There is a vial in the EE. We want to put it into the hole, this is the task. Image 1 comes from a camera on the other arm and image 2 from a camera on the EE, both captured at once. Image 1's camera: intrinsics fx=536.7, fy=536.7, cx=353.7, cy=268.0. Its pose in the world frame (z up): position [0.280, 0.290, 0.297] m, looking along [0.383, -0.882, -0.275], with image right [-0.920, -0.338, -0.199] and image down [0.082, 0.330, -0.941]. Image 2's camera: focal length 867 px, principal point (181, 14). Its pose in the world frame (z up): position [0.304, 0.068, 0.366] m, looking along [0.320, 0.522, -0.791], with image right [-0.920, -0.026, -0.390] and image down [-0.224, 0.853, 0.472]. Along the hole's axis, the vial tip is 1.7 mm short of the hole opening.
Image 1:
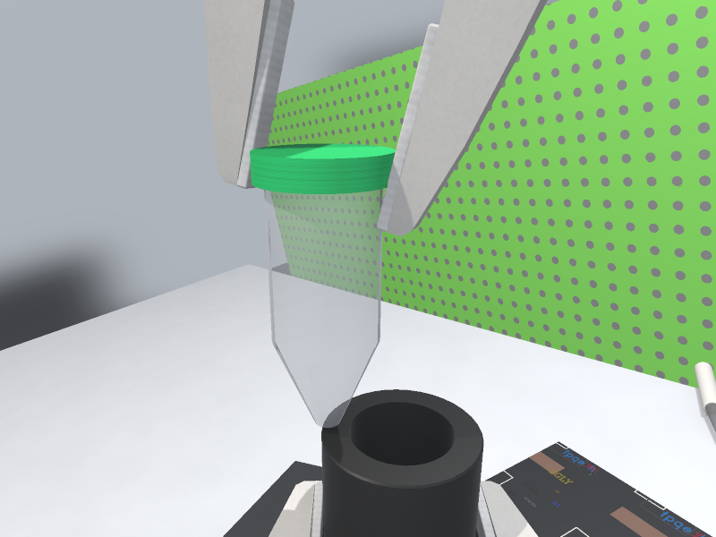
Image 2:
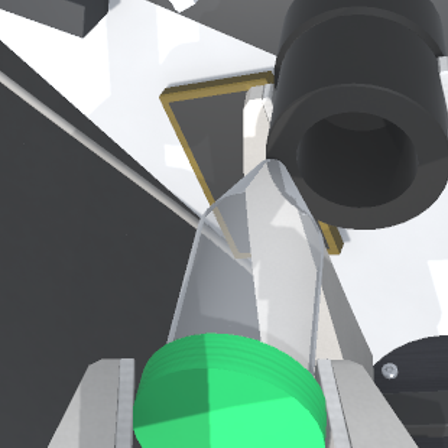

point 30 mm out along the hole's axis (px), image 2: (352, 265)
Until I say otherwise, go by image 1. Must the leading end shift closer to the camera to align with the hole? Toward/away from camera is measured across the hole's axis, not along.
yes
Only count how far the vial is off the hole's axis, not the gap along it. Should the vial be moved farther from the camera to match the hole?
No
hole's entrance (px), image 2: (356, 161)
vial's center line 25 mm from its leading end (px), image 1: (326, 323)
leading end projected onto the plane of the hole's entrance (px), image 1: (327, 426)
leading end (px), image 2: (272, 170)
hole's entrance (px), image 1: (401, 430)
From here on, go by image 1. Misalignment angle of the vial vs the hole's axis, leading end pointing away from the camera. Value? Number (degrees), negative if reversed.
0
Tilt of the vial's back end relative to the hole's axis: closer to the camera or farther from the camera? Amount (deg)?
0°
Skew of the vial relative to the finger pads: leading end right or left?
right
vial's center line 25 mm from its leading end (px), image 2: (257, 254)
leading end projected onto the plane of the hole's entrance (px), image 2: (272, 165)
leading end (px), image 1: (327, 420)
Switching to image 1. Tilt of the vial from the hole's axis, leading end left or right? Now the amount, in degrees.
0°
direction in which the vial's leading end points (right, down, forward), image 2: [0.20, -0.47, 0.86]
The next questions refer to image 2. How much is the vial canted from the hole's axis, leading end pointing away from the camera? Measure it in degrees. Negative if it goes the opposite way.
0
